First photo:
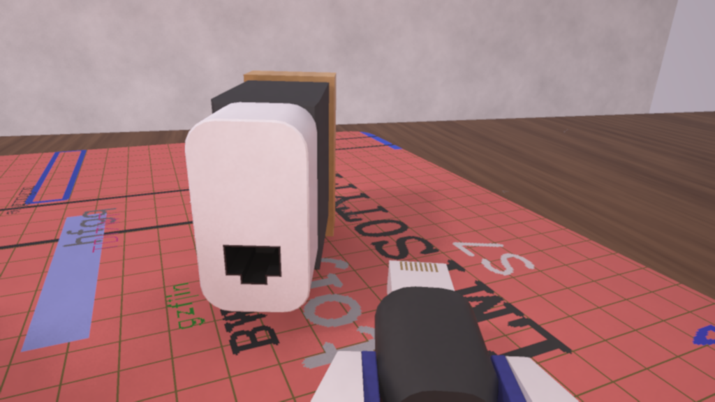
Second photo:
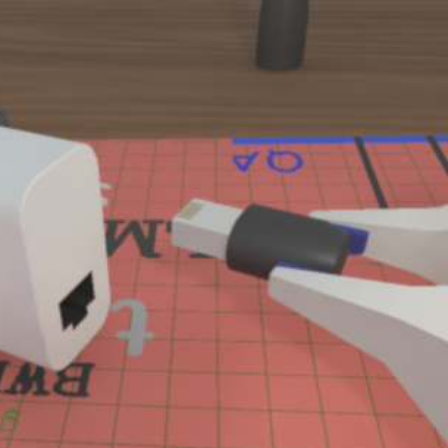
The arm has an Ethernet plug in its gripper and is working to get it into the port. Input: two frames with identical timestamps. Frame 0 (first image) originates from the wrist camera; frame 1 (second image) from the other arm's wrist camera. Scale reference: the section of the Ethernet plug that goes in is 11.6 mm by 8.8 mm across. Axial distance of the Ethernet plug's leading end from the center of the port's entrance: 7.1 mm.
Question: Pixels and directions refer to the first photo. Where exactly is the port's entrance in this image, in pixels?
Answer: (252, 260)

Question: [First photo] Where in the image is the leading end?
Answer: (415, 275)

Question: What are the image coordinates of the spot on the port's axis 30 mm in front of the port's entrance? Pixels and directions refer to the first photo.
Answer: (213, 348)

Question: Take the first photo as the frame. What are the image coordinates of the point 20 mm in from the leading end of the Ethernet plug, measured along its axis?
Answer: (427, 335)

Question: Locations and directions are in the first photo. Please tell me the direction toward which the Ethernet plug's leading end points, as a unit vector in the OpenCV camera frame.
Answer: [0.03, -0.37, 0.93]

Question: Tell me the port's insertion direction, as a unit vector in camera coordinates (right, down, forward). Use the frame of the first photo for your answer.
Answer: [0.01, -0.37, 0.93]

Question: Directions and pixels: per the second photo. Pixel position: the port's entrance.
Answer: (77, 300)

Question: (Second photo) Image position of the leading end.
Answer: (182, 220)

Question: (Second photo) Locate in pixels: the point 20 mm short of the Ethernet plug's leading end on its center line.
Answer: (260, 241)

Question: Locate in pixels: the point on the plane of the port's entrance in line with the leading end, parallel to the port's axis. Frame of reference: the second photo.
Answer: (156, 214)

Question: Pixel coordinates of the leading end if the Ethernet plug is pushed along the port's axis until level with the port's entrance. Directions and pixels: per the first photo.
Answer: (412, 259)

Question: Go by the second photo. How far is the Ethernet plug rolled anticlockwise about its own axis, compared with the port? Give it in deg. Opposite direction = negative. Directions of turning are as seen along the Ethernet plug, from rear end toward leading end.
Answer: -1.5

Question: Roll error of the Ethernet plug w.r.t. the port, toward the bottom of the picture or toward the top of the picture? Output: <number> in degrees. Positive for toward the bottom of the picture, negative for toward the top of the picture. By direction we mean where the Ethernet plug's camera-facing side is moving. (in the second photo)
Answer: -1.5

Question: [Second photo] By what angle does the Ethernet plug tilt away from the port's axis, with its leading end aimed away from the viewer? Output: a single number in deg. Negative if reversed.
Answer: 0.9

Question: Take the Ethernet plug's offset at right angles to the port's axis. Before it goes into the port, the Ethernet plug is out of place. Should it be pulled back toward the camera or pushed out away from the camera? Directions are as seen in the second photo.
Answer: Pulled back

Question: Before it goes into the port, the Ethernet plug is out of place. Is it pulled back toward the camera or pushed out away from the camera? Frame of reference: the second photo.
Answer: Pushed out

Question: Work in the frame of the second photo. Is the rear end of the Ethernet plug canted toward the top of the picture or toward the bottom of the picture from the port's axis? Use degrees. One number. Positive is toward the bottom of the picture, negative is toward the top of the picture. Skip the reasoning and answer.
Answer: 0.9

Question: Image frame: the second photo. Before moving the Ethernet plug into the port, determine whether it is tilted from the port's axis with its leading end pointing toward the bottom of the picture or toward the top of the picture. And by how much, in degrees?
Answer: Up, 0.9°
